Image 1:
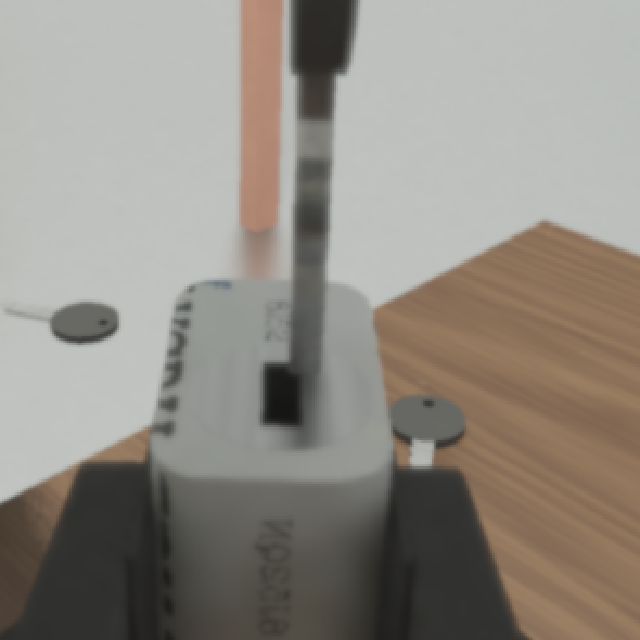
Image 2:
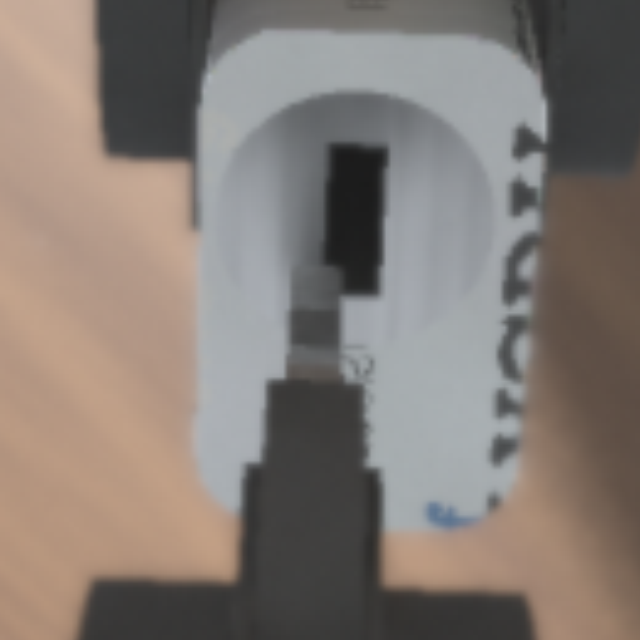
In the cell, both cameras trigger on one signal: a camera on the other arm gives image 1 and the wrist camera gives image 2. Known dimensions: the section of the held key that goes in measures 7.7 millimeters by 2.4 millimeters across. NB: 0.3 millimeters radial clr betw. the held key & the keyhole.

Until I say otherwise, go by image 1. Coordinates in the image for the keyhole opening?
(281, 393)

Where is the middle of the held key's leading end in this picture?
(304, 365)

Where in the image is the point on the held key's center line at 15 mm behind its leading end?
(311, 183)

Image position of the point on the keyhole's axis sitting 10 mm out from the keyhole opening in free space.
(284, 272)

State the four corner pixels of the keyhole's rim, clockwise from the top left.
(262, 362), (300, 363), (302, 427), (260, 427)

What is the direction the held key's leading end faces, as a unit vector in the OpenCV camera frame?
[-0.02, 0.89, 0.45]

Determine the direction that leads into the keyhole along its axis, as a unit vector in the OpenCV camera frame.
[-0.02, 0.89, 0.45]

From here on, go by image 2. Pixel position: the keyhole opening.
(354, 220)

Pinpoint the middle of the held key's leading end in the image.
(315, 287)

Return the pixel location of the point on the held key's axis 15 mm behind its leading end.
(311, 442)

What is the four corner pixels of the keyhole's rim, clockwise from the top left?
(327, 142), (388, 144), (381, 297), (321, 295)

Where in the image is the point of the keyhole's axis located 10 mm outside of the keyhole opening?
(355, 315)

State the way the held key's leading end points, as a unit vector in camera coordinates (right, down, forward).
[0.02, -0.41, 0.91]

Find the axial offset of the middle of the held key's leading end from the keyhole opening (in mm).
0.2

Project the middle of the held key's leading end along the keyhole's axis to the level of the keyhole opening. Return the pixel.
(315, 286)

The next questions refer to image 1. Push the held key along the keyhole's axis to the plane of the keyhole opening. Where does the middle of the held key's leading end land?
(304, 367)

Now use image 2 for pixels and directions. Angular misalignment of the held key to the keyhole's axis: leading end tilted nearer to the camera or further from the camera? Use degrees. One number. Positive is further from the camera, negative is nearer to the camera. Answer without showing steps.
0

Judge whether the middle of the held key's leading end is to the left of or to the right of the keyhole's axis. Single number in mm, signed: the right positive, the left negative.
-1.9

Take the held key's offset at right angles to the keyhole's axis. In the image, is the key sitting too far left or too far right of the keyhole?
Left

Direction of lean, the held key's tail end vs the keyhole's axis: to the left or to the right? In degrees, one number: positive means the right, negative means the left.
0

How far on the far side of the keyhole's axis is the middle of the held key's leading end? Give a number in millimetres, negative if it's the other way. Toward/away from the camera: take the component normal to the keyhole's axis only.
+3.6

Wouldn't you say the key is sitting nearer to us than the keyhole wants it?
No
